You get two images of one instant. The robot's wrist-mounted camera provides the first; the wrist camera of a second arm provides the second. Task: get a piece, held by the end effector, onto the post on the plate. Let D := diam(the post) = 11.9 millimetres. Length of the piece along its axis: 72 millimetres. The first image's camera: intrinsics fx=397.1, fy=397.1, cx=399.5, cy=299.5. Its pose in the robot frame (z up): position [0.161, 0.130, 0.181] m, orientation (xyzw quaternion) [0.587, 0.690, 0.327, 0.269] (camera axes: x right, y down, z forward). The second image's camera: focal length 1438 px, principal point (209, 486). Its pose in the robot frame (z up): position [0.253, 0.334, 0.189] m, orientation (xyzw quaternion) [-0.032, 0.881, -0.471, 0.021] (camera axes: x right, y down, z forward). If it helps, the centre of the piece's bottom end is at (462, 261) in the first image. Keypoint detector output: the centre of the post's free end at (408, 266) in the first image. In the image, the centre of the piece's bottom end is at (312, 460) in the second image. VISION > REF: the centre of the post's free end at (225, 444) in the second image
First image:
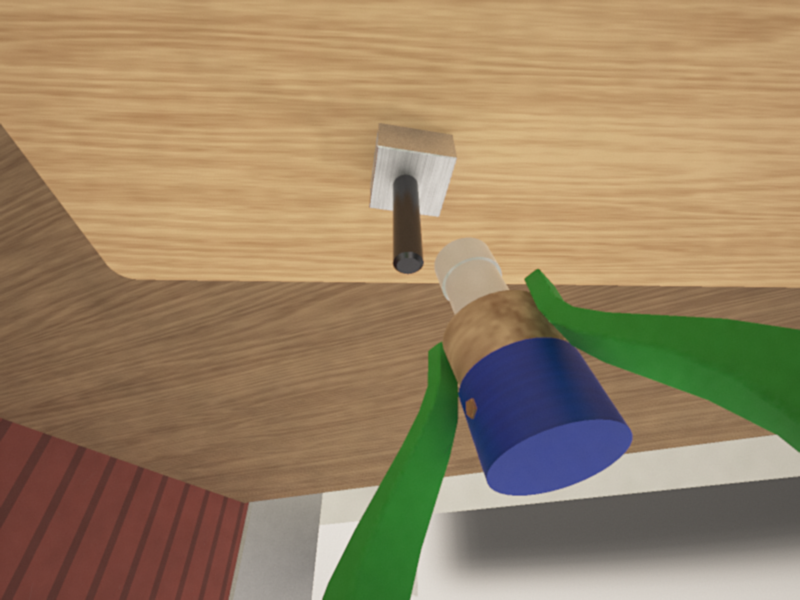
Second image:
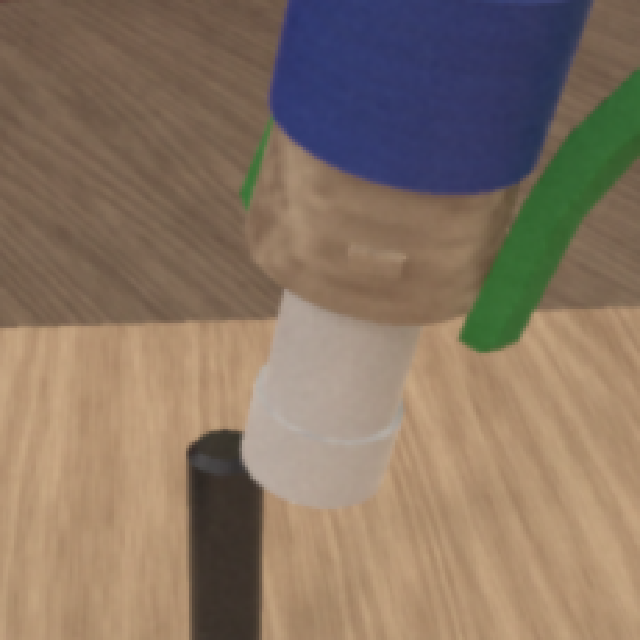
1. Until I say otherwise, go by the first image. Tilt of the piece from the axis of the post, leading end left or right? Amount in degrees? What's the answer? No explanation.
left, 10°

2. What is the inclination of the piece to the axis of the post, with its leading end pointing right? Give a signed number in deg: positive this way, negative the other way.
-10

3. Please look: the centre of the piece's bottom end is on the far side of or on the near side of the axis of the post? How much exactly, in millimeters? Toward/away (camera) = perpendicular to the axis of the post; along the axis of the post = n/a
near side, 8 mm

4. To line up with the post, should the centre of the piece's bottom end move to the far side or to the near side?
far side

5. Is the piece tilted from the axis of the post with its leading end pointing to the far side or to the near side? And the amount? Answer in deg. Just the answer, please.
far side, 7°

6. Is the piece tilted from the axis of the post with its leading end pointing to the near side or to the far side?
far side
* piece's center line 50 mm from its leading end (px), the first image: (517, 377)
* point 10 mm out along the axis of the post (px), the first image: (409, 285)
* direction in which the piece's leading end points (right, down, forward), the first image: [-0.16, -0.65, 0.74]
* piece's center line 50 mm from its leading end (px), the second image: (401, 131)
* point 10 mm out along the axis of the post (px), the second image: (225, 386)
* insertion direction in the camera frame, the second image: [0.01, 0.83, 0.56]
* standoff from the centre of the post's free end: 8 mm
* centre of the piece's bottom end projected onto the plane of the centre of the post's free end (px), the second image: (310, 509)
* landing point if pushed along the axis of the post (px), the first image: (459, 245)

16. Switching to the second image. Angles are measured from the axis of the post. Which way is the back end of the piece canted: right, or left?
It's canted right.

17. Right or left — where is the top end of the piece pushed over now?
It is pushed over to the right.

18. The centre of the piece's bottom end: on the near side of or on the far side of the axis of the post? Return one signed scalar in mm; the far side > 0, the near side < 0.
-17

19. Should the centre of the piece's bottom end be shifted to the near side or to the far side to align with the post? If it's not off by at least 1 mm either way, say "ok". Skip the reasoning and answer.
far side
